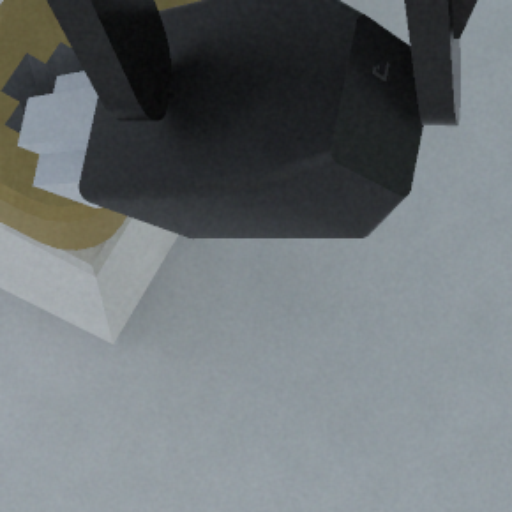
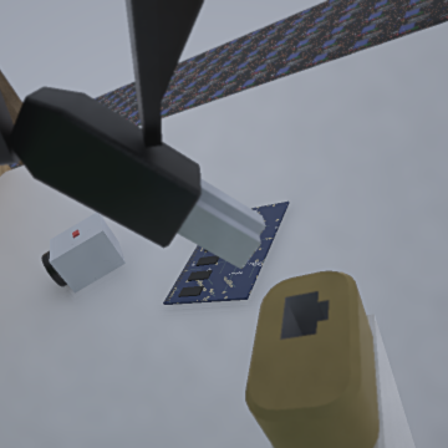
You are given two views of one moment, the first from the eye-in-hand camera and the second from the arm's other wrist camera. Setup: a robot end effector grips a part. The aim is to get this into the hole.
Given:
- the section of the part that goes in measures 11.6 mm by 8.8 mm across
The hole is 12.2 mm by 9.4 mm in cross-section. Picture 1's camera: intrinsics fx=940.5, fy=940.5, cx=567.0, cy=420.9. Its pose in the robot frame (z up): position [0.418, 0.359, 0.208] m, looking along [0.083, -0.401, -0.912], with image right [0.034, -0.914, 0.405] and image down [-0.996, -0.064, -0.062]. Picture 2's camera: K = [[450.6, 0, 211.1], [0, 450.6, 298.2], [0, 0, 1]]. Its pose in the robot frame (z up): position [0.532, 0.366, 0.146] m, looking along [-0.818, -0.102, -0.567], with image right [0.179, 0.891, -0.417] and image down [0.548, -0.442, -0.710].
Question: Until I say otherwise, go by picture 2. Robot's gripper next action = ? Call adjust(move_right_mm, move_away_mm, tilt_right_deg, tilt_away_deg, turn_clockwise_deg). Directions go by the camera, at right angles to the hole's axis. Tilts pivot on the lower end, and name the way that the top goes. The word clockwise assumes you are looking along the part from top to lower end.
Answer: adjust(3.3, -9.5, 32, -7, 18)

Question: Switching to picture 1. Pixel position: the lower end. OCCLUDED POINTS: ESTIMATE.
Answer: (75, 143)

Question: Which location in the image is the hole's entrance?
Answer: (63, 100)

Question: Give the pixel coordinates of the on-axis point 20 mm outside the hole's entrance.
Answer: (46, 25)

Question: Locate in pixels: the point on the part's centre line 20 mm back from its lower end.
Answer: (187, 131)

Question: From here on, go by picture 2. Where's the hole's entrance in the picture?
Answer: (300, 314)

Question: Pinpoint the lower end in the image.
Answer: (248, 243)

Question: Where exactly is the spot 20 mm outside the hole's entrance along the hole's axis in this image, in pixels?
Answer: (265, 236)

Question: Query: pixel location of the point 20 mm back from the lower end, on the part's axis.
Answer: (161, 192)

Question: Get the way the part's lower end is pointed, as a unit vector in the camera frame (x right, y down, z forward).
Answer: [0.84, 0.43, 0.32]

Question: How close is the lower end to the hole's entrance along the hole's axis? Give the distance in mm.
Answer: 14.5 mm

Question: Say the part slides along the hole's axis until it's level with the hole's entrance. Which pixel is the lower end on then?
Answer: (273, 294)

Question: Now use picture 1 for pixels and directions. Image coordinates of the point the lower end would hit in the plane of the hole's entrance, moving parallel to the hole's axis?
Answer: (84, 184)
